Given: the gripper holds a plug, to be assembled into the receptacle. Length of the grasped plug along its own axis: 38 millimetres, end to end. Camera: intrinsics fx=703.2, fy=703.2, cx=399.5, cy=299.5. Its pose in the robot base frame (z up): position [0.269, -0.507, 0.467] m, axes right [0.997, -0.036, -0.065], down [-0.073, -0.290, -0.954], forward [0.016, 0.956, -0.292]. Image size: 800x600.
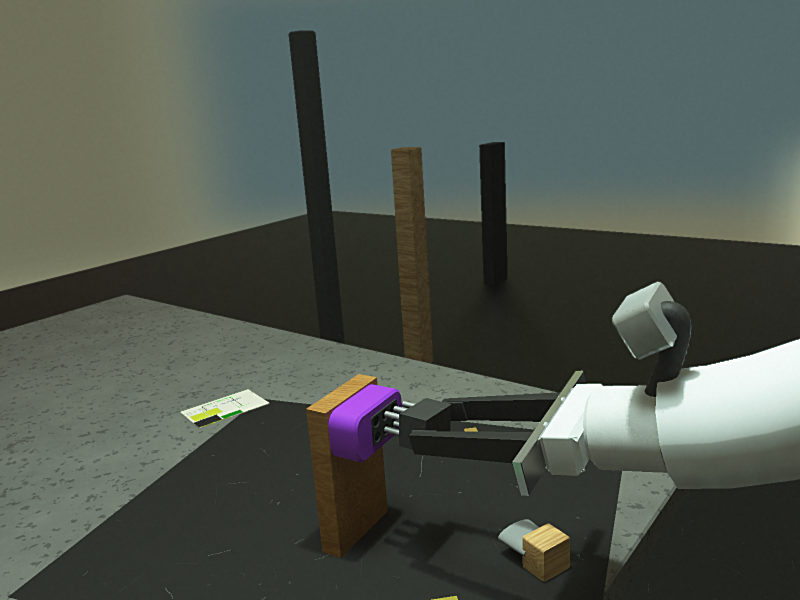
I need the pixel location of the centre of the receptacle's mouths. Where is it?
[385, 422]

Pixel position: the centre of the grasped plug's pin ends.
[394, 416]

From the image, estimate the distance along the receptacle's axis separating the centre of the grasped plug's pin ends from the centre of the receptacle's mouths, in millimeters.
5.8 mm

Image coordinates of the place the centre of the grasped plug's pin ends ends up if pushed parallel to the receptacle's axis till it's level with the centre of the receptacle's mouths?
[388, 415]

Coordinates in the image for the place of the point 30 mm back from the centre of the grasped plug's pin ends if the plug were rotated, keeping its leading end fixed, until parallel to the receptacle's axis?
[430, 423]

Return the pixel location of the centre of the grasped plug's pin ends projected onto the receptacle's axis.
[392, 423]

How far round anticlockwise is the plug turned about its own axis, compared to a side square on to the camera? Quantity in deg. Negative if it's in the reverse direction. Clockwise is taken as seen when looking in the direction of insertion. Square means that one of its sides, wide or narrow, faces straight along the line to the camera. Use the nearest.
26.9

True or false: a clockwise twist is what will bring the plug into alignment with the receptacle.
False

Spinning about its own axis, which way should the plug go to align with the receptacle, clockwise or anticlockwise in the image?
It should go anticlockwise.

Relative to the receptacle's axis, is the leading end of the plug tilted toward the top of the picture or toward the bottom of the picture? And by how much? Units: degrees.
Up, 2.8 deg

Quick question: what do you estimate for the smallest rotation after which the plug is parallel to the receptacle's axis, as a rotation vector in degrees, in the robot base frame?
[-1, -2, 2]

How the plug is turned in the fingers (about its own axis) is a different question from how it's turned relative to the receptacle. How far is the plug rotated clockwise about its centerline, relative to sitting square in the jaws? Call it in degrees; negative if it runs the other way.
9.7

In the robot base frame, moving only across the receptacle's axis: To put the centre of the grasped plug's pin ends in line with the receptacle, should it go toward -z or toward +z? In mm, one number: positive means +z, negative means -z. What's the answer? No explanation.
-4.0

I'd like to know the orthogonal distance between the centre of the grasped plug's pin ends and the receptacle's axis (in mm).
5.8 mm
